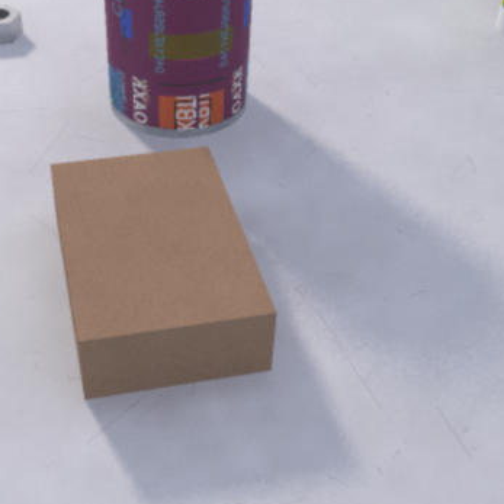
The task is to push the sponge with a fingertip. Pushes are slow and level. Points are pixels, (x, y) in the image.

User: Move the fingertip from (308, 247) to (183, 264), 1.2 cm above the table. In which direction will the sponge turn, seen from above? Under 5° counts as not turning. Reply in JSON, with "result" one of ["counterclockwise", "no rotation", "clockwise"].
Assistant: {"result": "no rotation"}
